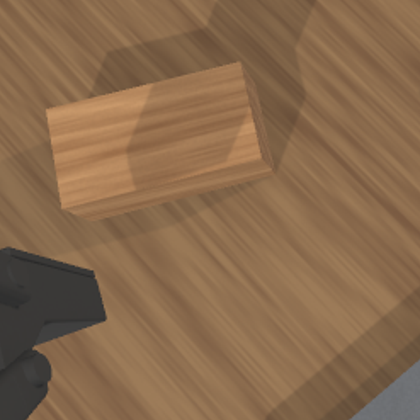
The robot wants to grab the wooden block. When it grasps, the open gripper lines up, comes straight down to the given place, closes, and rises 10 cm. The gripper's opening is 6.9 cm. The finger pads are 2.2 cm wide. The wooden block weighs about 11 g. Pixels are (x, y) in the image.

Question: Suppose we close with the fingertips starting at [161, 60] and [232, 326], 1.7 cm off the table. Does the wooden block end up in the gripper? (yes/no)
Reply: no
